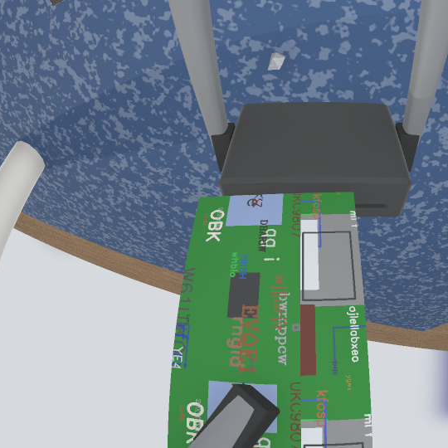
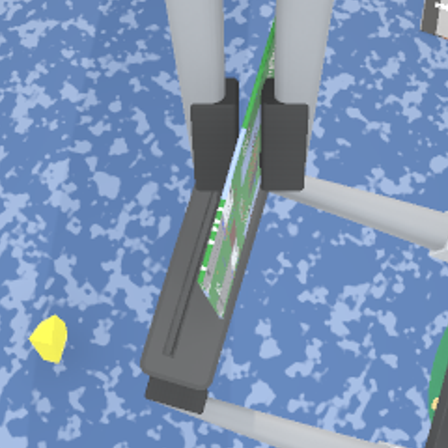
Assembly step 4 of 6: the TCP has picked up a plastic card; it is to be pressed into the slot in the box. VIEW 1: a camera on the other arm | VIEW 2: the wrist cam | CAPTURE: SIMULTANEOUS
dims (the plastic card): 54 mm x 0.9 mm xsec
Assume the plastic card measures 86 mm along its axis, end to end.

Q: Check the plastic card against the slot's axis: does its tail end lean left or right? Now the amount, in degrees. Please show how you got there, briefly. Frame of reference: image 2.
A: Tip at (245, 229)
50 mm back along its center line: (244, 185)
If it were straight, that would be at (260, 186)
The difference has a component of 15.4 px left
At about 4.5 px/mm, that's 15.4 / 4.5 = 3.4 mm
Its tail end leans asin(3.4 / 50) = 4° that way, so its tip points right
Final answer: Left, 4°

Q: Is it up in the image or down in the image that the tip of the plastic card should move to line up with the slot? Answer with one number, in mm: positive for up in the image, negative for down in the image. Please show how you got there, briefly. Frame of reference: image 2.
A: Tip at (245, 229), slot at (195, 264)
Gap along the axis ≈ 3.5 mm
Pushed straight in, it lands at (244, 232)
Its miss has a component of 32.4 px up in the image
Scale that way ≈ 3.32 px/mm
Offset = 32.4 / 3.32 = 9.8 mm
Final answer: -9.8

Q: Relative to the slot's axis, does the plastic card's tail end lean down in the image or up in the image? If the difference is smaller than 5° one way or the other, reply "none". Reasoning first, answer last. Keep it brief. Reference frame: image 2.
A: Tip at (245, 229)
50 mm back along its center line: (244, 185)
If it were straight, that would be at (260, 186)
The difference has a component of 0.5 px up in the image
At about 4.33 px/mm, that's 0.5 / 4.33 = 0.1 mm
Its tail end leans asin(0.1 / 50) = 0° that way
Final answer: none

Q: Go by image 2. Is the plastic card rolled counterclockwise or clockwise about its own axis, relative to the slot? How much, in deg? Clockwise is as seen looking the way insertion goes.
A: Counterclockwise, 1°

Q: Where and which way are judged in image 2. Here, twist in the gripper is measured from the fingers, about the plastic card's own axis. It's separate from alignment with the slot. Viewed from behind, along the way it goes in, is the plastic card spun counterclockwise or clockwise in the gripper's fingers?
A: clockwise

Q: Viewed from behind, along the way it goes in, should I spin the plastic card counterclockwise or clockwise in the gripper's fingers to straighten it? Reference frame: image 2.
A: counterclockwise
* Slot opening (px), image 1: (313, 207)
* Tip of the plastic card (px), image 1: (274, 194)
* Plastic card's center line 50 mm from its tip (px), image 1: (266, 344)
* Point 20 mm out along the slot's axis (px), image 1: (313, 253)
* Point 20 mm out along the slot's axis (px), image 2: (195, 253)
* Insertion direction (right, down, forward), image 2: [-0.06, 0.07, 1.00]
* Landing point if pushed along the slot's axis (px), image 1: (275, 186)

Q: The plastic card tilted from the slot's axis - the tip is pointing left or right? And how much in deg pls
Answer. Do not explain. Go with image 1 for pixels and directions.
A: Left, 1°

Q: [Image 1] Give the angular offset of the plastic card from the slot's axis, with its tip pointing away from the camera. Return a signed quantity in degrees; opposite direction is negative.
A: -4

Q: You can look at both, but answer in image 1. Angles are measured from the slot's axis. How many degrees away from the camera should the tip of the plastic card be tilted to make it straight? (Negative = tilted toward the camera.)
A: 4°
